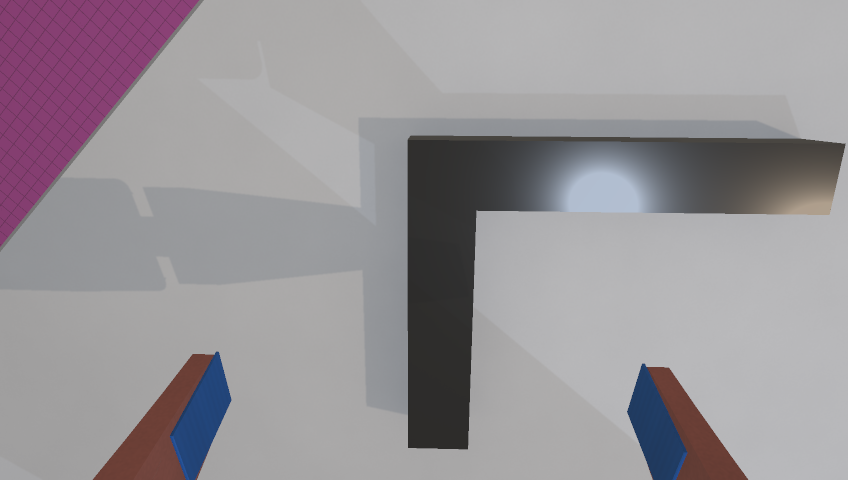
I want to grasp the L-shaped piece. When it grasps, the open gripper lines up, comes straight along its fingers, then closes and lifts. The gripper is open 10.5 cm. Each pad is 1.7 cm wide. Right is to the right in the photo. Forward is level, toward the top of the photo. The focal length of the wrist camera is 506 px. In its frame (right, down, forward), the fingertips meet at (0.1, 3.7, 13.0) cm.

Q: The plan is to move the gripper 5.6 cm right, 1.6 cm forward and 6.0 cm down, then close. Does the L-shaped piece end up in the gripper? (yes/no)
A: no

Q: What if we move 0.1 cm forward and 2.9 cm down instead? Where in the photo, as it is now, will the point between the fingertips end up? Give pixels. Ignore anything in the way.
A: (429, 328)

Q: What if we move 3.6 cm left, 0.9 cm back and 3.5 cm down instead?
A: (322, 347)

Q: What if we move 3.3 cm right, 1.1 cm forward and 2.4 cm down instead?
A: (540, 306)

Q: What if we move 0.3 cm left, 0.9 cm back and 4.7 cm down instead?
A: (423, 334)

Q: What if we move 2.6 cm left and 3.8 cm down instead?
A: (350, 318)

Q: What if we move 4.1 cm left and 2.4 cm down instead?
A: (295, 337)
